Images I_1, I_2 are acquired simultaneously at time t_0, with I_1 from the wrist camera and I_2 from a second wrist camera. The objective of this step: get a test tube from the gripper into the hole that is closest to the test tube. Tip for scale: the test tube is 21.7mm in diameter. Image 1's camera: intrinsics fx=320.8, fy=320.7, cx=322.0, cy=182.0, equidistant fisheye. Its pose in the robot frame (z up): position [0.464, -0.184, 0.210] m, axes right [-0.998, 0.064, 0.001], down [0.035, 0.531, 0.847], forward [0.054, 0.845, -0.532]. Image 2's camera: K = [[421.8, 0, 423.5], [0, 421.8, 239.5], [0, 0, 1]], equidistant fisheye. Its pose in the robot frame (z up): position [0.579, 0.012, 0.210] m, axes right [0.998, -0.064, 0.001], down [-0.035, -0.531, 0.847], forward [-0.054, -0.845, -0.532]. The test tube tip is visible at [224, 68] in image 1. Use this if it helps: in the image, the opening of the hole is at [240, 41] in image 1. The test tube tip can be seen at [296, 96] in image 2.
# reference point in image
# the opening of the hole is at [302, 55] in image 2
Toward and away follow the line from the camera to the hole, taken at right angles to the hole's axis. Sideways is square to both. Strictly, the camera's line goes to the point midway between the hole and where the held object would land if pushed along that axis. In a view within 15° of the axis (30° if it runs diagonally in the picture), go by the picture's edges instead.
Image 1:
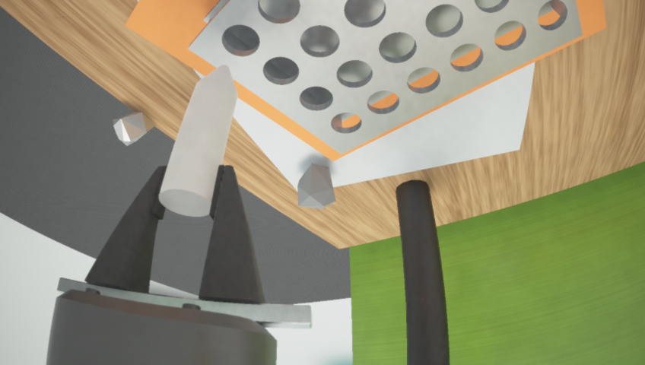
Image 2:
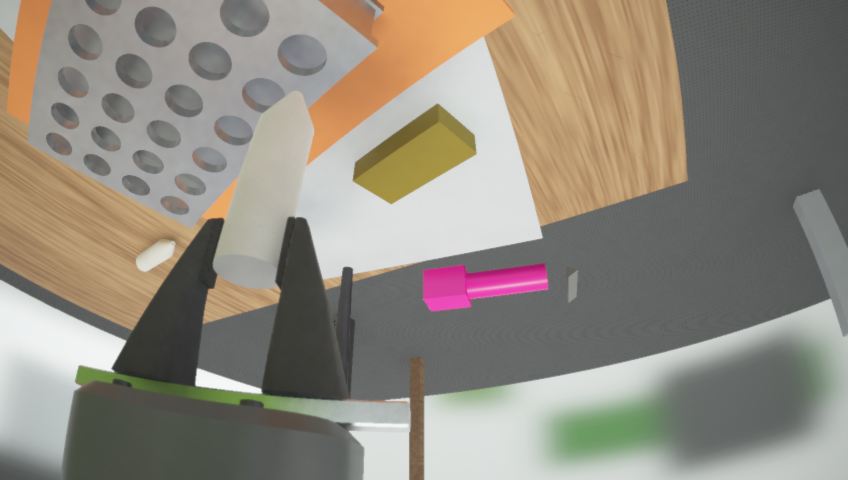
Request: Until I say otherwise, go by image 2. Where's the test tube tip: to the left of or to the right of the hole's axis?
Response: Right
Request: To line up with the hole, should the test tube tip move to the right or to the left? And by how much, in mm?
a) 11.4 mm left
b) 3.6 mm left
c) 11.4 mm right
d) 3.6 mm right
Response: b
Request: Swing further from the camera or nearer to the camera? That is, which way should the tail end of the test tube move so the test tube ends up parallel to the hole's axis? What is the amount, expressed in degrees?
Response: 0 degrees
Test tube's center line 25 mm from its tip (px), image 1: [213, 101]
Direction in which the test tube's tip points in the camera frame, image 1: [0.00, -0.85, 0.53]
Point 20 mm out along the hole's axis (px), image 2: [292, 81]
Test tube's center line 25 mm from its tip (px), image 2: [282, 138]
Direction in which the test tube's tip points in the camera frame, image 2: [0.00, -0.85, 0.53]
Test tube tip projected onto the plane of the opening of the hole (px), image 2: [309, 57]
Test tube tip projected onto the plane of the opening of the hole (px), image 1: [234, 39]
